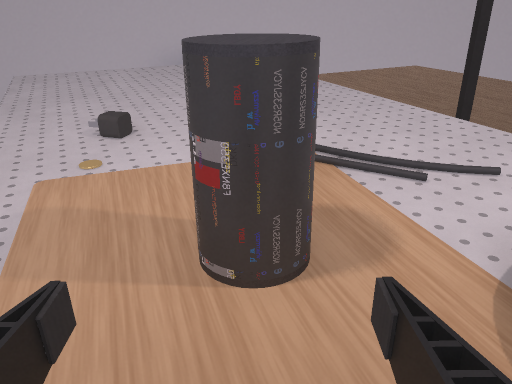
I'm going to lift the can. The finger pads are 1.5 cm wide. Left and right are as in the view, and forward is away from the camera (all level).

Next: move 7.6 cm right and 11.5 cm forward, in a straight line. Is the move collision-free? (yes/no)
no

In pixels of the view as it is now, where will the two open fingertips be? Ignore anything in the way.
[300, 160] and [461, 157]

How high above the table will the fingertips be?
6.1 cm
